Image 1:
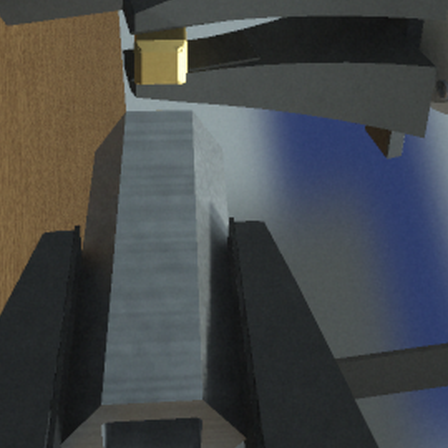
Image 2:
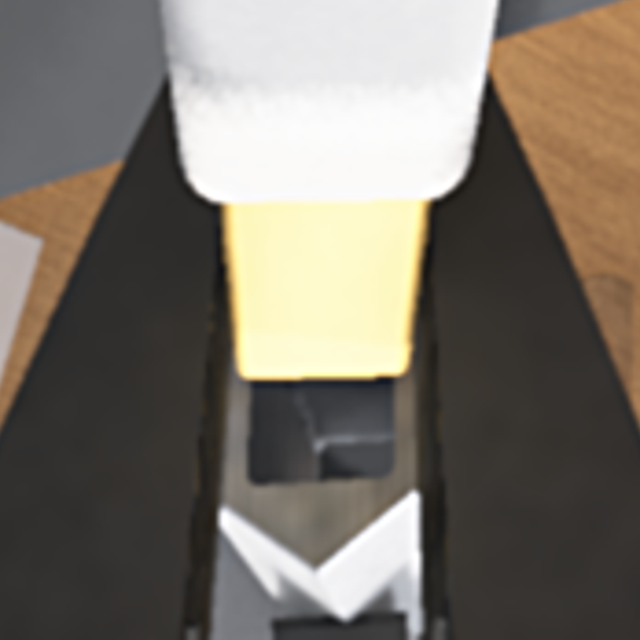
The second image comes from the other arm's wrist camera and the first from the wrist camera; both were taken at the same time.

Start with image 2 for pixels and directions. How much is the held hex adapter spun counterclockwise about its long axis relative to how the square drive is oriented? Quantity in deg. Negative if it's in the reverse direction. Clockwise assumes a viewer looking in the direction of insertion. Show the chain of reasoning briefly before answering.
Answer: Across its leading end, its midline runs from [200, 397] to [444, 381]
Matched to the square drive, that would run from [200, 397] to [444, 381]
So it's rolled about 0°
So: 0
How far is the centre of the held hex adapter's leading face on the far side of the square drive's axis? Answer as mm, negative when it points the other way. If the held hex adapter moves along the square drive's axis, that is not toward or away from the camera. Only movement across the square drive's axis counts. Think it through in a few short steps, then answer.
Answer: Image 2: leading end at [322, 389], square drive at [324, 285]
Image 1: leading end at [159, 148], square drive at [160, 67]
Let g be the gap along the axis, d the offset away from image 2's camera, and s the offset to the right in image 2
s ≈ 0.0 mm
In image 2 it looks 7.7 mm out along the axis: 0.3 g - 0.95 d = 7.7
In image 1 it looks 15.6 mm out along the axis: 0.6 g + 0.01 d + 0.8 s = 15.6
Solving: g = 26.0 mm, d = 0.1 mm
So: +0.1
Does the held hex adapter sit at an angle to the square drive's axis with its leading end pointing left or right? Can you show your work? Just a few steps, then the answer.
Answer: Leading end at [322, 389]
30 mm back along its center line: [358, 475]
If it were straight, that would be at [320, 480]
The difference has a component of 38.5 px right
At about 9.69 px/mm, that's 38.5 / 9.69 = 4.0 mm
Its tail end leans asin(4.0 / 30) = 8° that way, so its leading end points left
So: left
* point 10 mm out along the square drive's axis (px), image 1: [159, 95]
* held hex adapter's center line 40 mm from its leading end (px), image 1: [153, 384]
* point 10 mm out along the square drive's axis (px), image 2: [323, 328]
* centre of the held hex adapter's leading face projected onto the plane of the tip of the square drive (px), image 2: [324, 285]
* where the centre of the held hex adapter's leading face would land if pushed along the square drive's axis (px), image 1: [160, 67]
